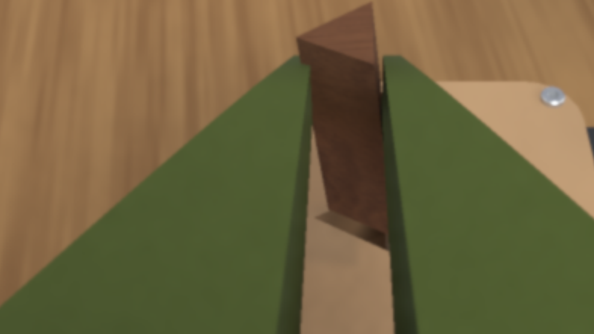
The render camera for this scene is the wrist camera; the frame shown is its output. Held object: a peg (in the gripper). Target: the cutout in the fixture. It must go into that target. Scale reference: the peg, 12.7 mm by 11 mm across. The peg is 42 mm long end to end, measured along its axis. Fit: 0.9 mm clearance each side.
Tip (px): (370, 206)
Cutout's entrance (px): (363, 217)
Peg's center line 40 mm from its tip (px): (348, 42)
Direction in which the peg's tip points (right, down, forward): [0.08, 0.70, 0.71]
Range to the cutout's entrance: 18.9 cm
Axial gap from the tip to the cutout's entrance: 9.9 mm
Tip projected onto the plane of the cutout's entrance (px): (370, 243)
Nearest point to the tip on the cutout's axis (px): (364, 180)
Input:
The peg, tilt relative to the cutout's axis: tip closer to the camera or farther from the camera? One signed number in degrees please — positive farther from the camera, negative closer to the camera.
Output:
4.6
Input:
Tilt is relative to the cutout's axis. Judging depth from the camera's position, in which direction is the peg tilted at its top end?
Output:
Toward the camera's position
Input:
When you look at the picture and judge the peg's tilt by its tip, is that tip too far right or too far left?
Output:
The tip is too far right.
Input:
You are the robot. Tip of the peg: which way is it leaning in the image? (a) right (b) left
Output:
a
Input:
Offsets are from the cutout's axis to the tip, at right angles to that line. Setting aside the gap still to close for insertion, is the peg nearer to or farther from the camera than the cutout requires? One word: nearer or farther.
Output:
nearer
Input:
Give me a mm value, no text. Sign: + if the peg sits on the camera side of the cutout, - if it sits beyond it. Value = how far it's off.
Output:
5.8
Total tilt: 7.1 degrees
